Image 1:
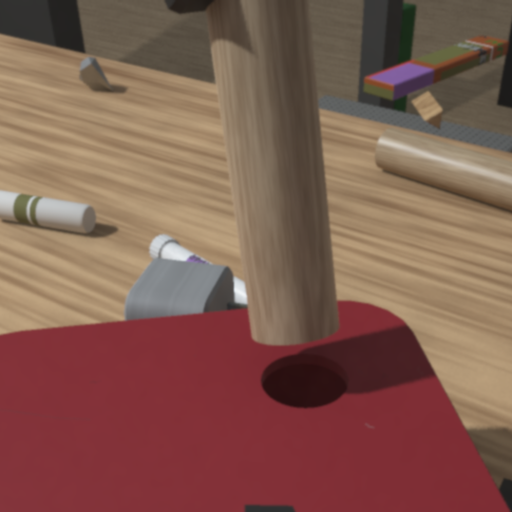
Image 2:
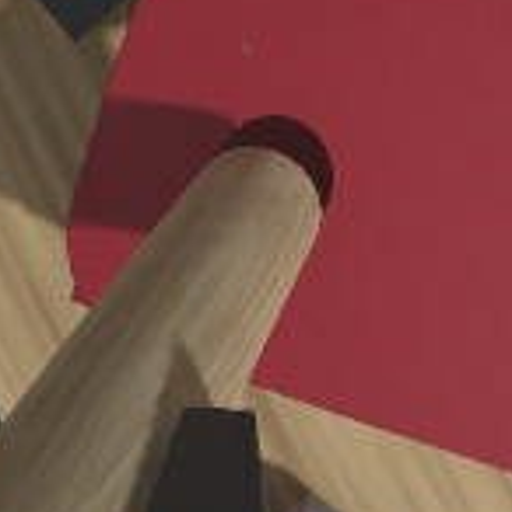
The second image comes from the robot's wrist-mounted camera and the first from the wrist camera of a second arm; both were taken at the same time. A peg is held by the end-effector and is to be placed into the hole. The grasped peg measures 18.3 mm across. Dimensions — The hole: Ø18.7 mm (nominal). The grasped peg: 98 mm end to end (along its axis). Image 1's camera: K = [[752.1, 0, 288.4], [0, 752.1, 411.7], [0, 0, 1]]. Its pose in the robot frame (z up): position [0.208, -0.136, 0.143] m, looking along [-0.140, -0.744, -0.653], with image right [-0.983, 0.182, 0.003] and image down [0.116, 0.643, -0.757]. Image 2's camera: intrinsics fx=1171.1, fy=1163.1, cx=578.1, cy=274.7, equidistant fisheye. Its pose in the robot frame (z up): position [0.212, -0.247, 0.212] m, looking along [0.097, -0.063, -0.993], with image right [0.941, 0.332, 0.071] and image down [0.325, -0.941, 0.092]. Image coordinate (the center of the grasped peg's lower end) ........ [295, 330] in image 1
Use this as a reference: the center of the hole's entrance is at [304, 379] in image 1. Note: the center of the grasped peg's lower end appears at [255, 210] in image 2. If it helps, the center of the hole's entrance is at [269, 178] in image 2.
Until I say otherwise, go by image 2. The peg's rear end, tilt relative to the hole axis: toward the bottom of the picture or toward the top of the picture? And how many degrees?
19 deg down
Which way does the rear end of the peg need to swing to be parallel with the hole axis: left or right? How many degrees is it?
3 deg right
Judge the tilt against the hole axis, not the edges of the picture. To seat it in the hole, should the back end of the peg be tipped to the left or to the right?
right
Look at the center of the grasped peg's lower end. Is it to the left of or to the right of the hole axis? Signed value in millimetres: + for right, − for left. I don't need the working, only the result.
0
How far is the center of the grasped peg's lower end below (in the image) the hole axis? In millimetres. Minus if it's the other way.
4
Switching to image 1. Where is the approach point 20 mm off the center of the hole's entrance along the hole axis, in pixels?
[306, 299]
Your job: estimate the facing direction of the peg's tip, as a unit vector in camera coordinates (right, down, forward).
[0.12, 0.91, 0.39]
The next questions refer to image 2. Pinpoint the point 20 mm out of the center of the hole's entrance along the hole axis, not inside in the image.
[240, 180]
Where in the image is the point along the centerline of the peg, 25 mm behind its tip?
[206, 286]
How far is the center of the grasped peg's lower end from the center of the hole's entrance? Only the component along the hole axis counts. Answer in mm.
10 mm
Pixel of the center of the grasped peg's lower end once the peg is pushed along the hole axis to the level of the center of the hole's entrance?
[269, 207]
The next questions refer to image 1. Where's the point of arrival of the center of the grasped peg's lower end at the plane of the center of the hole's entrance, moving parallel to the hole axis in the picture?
[295, 369]
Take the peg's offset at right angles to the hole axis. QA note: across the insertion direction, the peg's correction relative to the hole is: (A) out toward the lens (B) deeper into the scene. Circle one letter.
A
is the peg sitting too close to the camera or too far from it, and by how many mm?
too far from the camera, 4 mm
